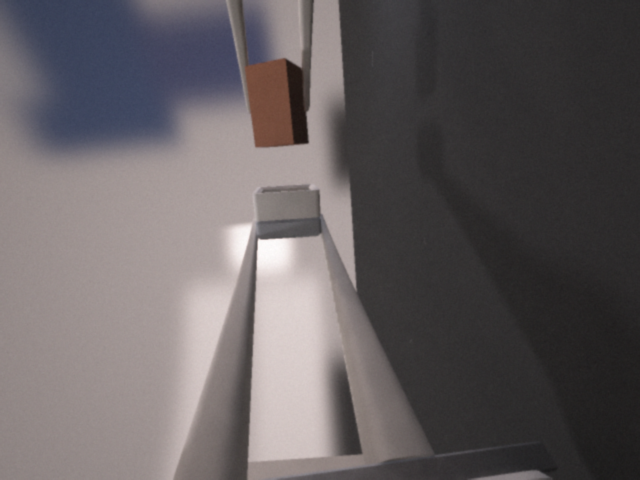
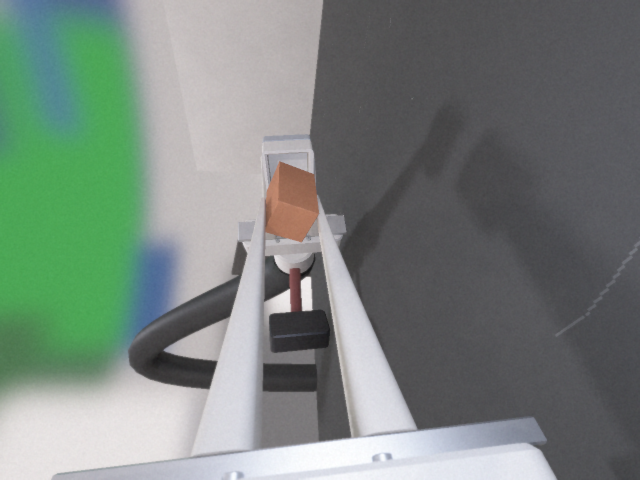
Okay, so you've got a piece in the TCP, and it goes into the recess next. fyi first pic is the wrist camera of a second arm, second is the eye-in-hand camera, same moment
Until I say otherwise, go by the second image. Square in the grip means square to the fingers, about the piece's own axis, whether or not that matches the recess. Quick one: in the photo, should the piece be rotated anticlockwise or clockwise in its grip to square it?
It should be rotated anticlockwise in its grip.

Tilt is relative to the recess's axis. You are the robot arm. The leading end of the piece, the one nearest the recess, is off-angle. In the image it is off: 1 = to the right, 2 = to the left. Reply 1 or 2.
1

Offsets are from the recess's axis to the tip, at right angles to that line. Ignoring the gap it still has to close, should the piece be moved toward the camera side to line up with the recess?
No

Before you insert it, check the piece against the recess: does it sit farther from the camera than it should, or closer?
Closer

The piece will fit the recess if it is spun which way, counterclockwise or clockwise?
counterclockwise
